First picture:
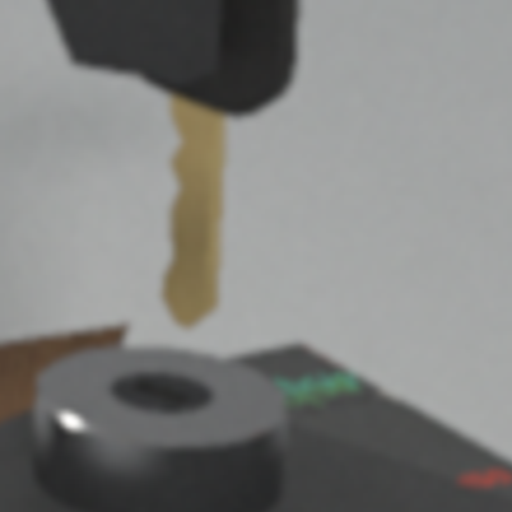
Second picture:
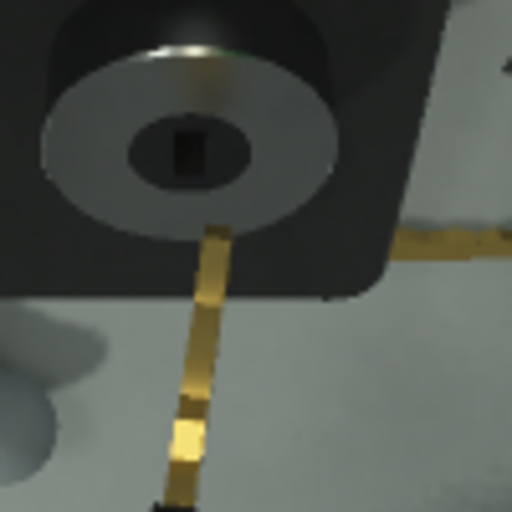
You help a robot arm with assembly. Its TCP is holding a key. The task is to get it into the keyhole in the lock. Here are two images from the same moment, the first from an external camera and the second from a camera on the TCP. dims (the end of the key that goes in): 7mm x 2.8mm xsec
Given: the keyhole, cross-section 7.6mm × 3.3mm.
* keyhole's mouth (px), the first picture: [161, 392]
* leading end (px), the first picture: [187, 322]
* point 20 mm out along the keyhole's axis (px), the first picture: [168, 242]
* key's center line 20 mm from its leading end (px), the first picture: [193, 183]
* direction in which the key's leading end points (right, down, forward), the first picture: [0.02, 0.94, 0.34]
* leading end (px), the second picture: [219, 230]
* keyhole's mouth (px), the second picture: [189, 154]
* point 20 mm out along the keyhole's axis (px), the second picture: [192, 312]
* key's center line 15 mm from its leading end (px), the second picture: [200, 360]
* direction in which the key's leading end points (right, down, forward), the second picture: [0.15, -0.91, 0.40]
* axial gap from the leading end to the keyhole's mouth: 9.0 mm
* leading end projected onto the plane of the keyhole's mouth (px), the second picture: [217, 163]
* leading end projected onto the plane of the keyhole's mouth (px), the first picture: [184, 389]
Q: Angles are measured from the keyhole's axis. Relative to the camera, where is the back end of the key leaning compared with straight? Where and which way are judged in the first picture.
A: Toward the camera
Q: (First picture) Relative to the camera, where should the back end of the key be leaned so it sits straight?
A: Away from the camera
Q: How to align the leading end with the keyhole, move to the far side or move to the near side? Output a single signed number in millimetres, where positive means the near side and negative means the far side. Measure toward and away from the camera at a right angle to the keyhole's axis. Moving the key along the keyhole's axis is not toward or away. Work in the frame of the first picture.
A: 1.7
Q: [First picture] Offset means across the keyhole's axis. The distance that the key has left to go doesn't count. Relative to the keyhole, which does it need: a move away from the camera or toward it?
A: toward
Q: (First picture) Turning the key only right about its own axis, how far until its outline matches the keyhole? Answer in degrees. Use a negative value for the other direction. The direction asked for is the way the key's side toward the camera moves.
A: 0.0
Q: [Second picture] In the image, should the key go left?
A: Yes
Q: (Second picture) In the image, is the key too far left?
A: No
